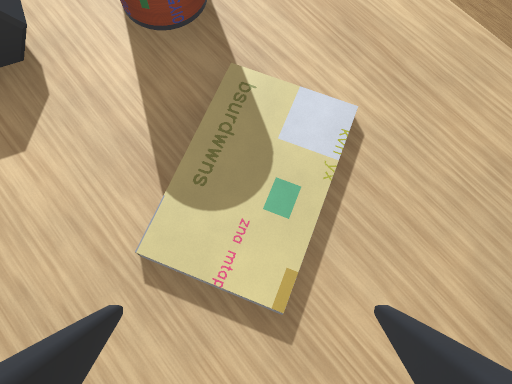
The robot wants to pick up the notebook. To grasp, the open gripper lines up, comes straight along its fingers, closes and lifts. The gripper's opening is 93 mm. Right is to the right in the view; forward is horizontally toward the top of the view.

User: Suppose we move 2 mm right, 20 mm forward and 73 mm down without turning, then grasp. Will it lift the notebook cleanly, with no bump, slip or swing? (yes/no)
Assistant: no
